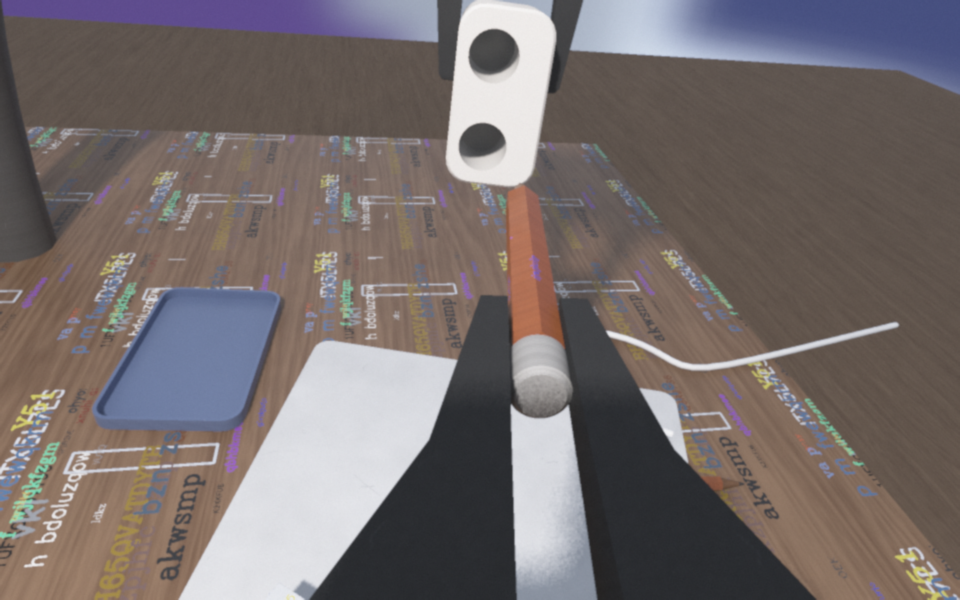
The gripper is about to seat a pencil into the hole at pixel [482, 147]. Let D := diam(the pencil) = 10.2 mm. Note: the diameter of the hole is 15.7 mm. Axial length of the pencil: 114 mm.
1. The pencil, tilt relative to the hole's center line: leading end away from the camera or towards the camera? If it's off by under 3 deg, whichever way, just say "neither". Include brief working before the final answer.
If it were straight, the pencil would be seen about 18° from end-on
It's seen about 17° from end-on
Its tail end leans 18 - 17 = 1° towards the camera, so its leading end points away from the camera
Final answer: neither
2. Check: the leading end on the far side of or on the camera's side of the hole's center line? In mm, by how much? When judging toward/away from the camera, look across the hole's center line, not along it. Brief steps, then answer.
Leading end at (520, 184), hole at (482, 147)
Gap along the axis ≈ 8.8 mm
Pushed straight in, it lands at (518, 176)
Its miss has a component of 34.2 px away from the camera
Scale that way ≈ 2.99 px/mm
Offset = 34.2 / 2.99 = 11.4 mm
Final answer: far side, 11.4 mm
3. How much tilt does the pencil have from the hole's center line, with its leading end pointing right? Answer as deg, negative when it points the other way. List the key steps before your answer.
Leading end at (520, 184)
50 mm back along its center line: (525, 242)
If it were straight, that would be at (533, 246)
The difference has a component of 7.3 px left
At about 4.04 px/mm, that's 7.3 / 4.04 = 1.8 mm
Its tail end leans asin(1.8 / 50) = 2° that way, so its leading end points right
Final answer: +2
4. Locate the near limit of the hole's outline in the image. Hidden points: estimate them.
(478, 122)
